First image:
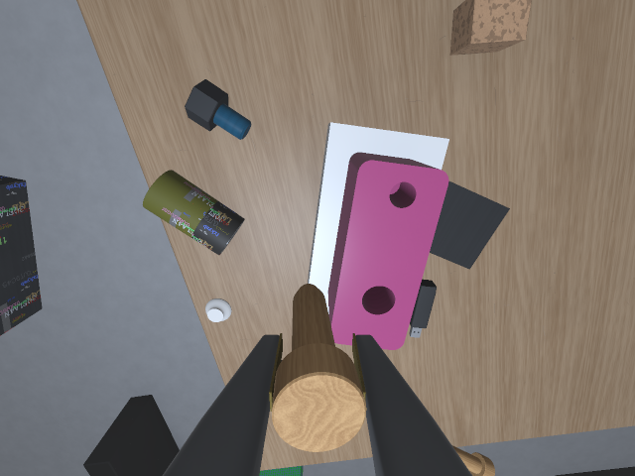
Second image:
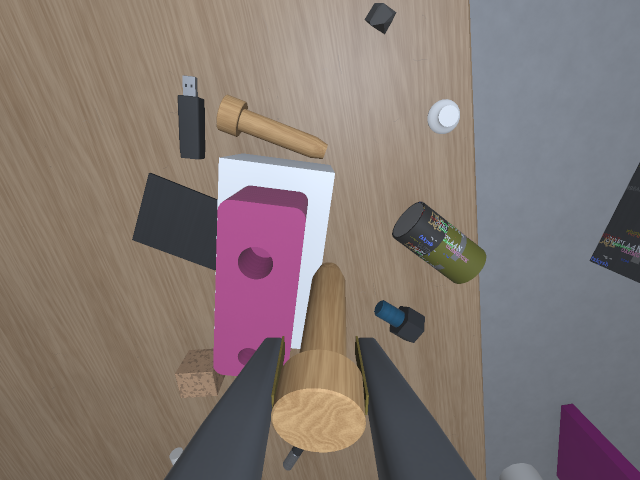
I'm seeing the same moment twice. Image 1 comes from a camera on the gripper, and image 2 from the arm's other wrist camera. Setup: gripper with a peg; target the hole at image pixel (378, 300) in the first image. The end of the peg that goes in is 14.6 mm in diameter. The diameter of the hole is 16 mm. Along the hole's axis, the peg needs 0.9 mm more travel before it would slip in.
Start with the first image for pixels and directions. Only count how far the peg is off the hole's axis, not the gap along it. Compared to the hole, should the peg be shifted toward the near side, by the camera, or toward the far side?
Toward the far side, 9 mm.
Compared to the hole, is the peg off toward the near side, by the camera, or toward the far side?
Toward the near side, 9 mm.
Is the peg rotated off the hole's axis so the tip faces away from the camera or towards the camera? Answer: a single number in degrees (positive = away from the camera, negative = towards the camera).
5.9
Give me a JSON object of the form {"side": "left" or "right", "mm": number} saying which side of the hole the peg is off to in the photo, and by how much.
{"side": "left", "mm": 33}
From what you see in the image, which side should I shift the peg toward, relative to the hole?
The right
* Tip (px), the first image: (308, 293)
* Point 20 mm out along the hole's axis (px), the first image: (386, 326)
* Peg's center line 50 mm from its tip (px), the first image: (314, 358)
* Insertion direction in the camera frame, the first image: [0.01, -0.34, 0.94]
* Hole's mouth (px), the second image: (255, 263)
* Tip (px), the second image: (329, 272)
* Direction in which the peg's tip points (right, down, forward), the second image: [0.07, -0.42, 0.91]
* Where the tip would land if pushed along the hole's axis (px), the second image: (329, 271)
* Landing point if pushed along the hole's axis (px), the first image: (308, 292)
